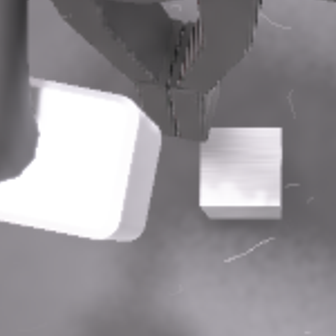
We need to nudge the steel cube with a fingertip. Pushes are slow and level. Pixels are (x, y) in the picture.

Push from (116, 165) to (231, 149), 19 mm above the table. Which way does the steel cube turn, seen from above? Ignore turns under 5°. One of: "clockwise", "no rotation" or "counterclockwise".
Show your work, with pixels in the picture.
In the picture, it goes mostly right.
The center of mass is at (243, 175).
The push's line passes above the center of mass.
Pushing right, above the center of mass, turns it clockwise.
Answer: clockwise
